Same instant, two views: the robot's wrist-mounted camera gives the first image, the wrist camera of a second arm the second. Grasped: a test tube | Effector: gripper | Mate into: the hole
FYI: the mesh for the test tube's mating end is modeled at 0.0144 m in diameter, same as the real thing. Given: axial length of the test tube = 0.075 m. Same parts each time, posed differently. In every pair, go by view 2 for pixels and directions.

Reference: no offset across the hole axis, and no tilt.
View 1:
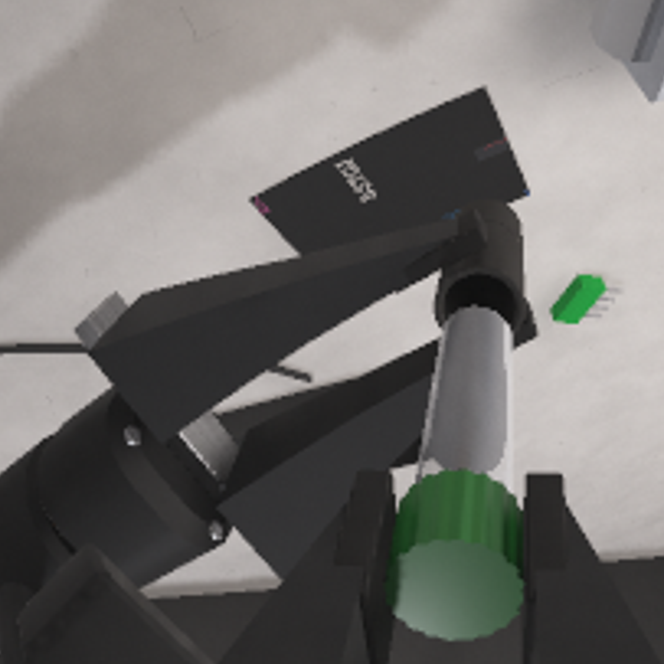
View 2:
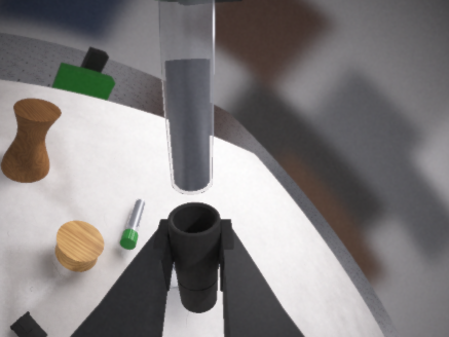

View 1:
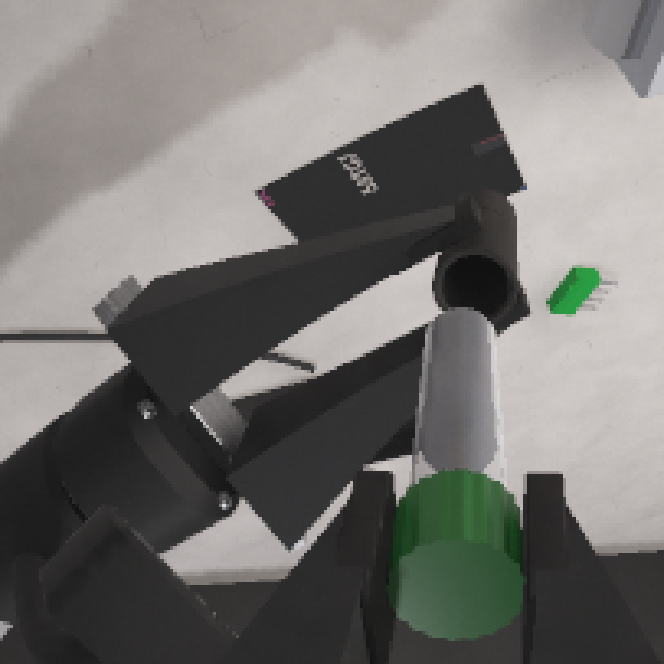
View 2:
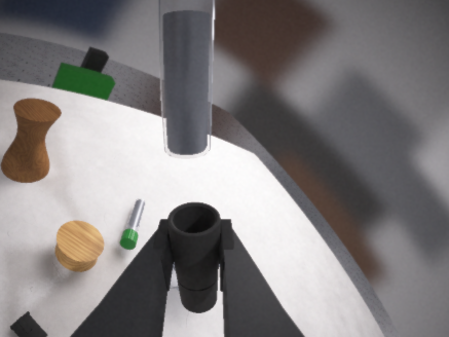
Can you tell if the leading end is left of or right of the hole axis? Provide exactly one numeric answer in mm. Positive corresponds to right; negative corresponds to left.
-1
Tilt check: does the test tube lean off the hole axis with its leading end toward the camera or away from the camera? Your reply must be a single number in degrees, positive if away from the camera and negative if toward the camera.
-2.5
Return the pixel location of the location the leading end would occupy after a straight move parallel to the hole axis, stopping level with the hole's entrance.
(191, 219)

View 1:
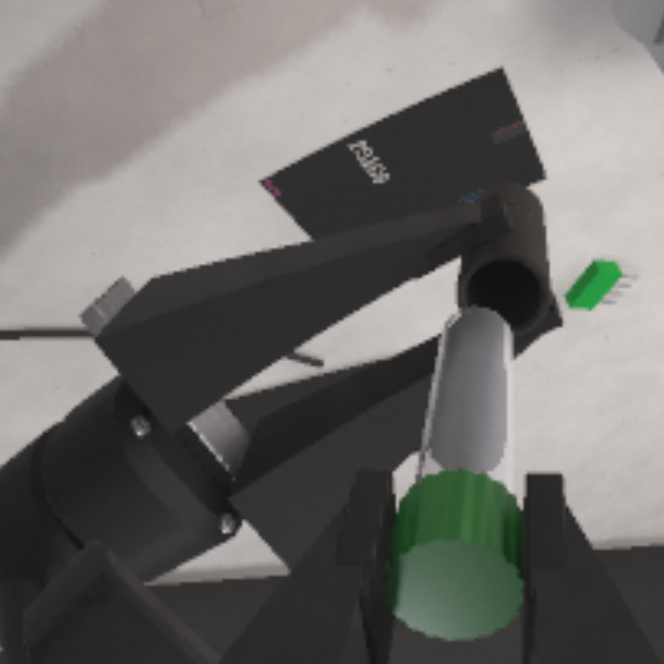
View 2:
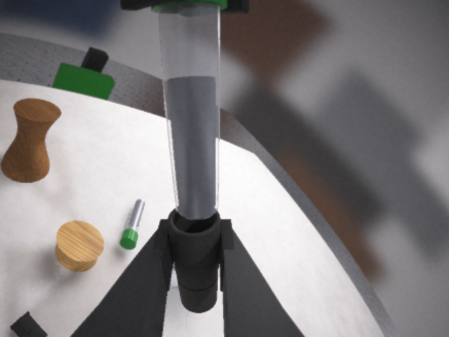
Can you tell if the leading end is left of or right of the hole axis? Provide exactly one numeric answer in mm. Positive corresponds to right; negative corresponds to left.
+1
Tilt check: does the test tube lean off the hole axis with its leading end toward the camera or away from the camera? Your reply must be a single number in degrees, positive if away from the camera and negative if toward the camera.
-1.1
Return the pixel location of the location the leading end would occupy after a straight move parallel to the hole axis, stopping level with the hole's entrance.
(198, 229)

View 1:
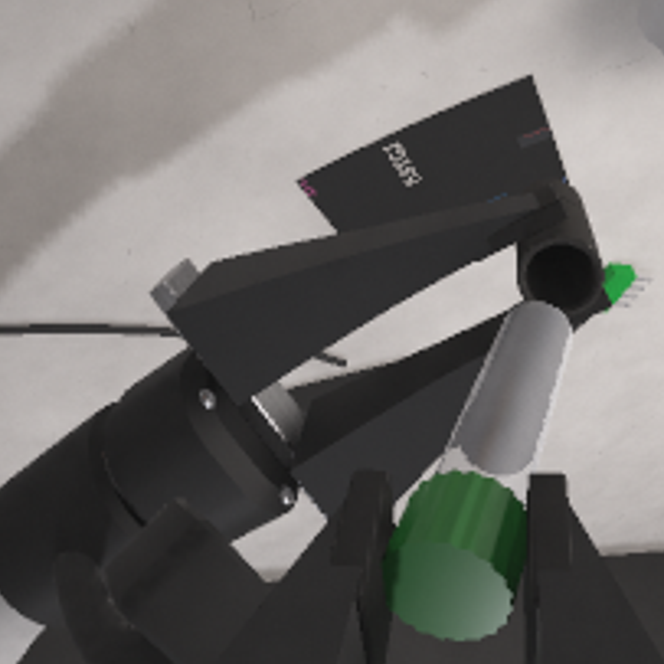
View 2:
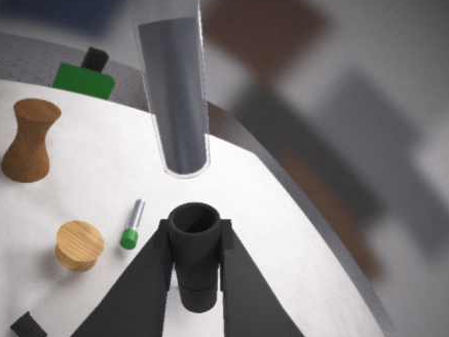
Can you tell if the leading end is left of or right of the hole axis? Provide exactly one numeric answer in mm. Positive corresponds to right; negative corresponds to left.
-1
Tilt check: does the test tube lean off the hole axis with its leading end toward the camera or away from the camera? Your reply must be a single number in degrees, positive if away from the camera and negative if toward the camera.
+9.9
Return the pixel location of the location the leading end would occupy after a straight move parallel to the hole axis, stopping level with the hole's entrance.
(191, 228)
